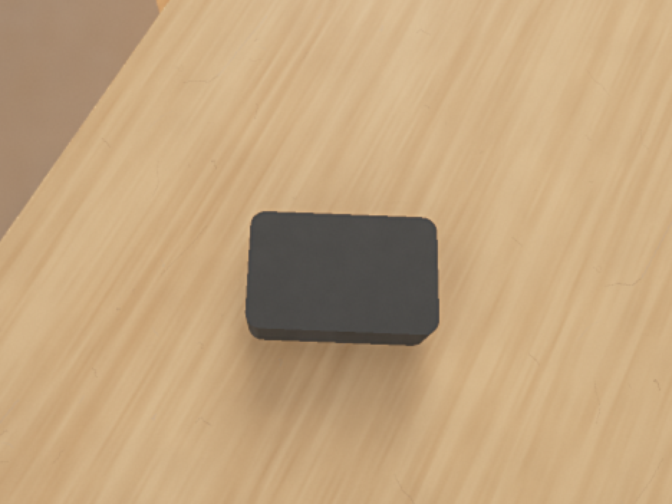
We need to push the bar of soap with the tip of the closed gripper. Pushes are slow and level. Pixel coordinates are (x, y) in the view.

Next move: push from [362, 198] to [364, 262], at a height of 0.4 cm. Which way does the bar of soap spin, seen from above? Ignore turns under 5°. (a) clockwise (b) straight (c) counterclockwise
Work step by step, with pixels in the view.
In the view, it goes mostly down.
The center of mass is at [340, 279]. Projected to the push's height, it's at [338, 285].
The push's line passes right of the center of mass.
Pushing down, right of the center of mass, turns it clockwise.
Answer: a
